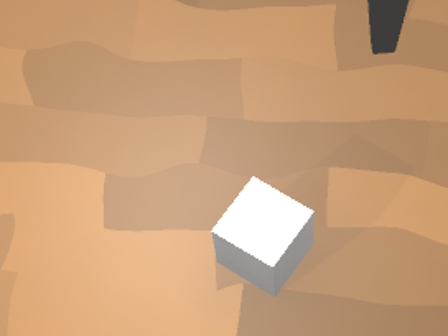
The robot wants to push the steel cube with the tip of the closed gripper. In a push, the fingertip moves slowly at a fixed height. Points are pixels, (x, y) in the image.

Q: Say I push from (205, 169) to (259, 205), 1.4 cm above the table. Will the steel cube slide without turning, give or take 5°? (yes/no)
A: no
